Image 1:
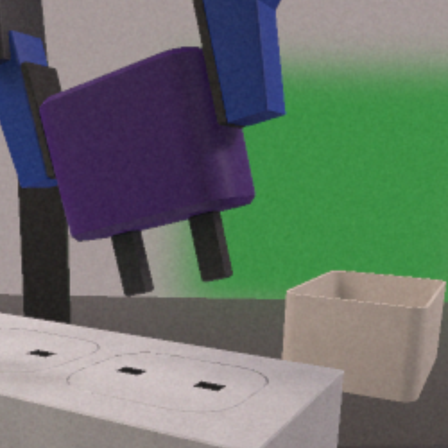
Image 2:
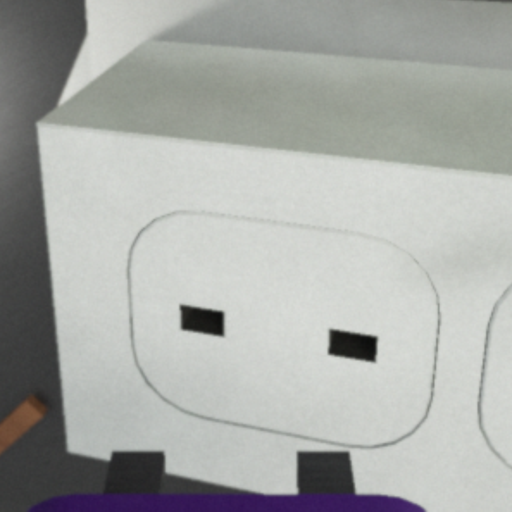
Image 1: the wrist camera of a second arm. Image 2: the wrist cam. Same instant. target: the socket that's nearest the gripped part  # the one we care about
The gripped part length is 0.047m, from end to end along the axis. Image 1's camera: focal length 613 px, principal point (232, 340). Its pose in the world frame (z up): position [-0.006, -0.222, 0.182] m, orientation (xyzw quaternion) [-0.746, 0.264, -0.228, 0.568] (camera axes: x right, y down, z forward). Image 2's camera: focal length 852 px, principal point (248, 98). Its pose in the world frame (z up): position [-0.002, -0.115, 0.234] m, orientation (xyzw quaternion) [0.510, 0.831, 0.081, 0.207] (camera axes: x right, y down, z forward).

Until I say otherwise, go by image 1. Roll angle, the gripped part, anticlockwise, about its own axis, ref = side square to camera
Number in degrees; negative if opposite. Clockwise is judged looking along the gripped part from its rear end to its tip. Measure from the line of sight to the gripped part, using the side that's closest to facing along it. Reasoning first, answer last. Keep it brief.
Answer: Across its tip, its midline runs from (129, 295) to (230, 277)
Square to the camera, that would run from (118, 299) to (235, 274)
So it's rolled about 31° clockwise
=> -31

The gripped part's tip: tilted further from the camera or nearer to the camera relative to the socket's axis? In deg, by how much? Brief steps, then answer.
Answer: If it were straight, the gripped part would be seen about 80° from end-on
It's seen about 87° from end-on
Its rear end leans 87 - 80 = 7° further from the camera, so its tip points nearer to the camera
=> 7 deg nearer

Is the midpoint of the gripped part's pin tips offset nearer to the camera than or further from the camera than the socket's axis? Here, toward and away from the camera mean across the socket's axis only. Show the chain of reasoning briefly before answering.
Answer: Image 1: tip at (177, 287), socket at (169, 378)
Image 2: tip at (231, 460), socket at (275, 332)
Let g be the gap along the axis, d the offset away from image 1's camera, and s the offset to the right in image 1
s ≈ 1.6 mm
In image 1 it looks 21.6 mm out along the axis: 0.95 g + 0.31 d = 21.6
In image 2 it looks 0.6 mm across the axis (right is positive): 0.73 d - 0.68 s = 0.6
Solving: g = 22.0 mm, d = 2.3 mm
=> Further
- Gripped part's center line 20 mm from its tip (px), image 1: (158, 202)
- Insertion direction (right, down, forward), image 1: [-0.04, 0.97, 0.25]
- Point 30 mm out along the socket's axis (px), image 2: (212, 493)
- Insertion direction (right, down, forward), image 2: [0.26, -0.35, 0.90]
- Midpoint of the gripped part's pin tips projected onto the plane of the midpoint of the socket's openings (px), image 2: (274, 348)
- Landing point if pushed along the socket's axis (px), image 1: (175, 375)
